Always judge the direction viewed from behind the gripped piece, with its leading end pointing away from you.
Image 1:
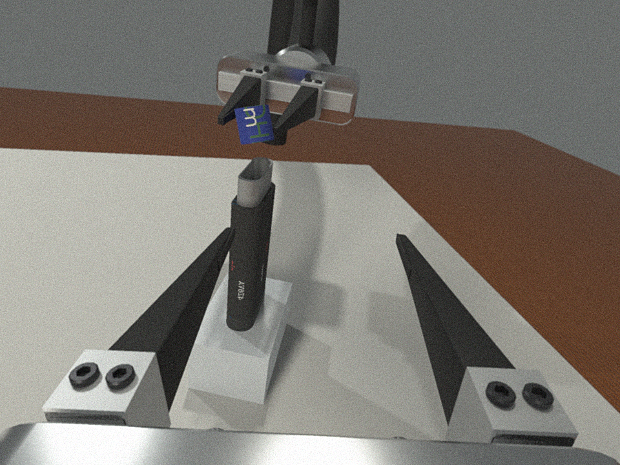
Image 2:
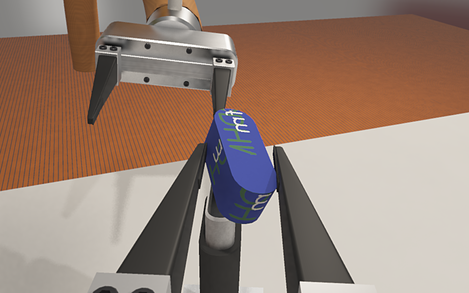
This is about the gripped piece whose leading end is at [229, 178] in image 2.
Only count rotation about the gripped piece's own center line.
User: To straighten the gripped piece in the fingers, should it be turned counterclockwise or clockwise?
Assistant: clockwise
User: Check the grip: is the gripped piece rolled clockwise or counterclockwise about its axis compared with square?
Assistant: counterclockwise
